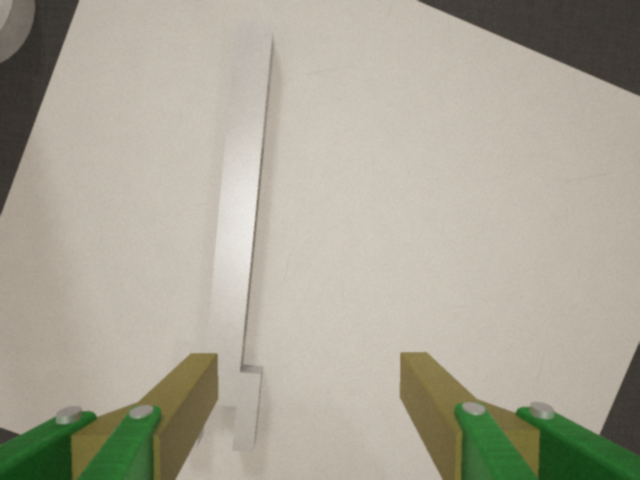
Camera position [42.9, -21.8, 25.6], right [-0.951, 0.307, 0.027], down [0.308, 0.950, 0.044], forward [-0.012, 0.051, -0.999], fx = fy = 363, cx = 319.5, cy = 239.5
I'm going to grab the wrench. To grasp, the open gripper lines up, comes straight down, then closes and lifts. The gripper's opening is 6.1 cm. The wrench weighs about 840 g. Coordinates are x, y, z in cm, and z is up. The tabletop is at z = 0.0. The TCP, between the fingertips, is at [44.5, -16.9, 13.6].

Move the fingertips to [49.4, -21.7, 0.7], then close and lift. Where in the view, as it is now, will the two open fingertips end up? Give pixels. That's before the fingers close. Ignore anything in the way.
[174, 253] and [264, 253]

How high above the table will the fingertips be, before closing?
0.7 cm

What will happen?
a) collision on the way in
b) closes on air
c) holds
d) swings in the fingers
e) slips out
c

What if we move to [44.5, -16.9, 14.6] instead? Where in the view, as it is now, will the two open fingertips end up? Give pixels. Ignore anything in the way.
[210, 390] and [407, 388]

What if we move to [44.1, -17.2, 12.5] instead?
[233, 353] and [400, 352]

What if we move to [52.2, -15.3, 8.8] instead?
[98, 416] and [229, 415]

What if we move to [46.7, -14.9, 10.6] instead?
[202, 408] and [347, 407]
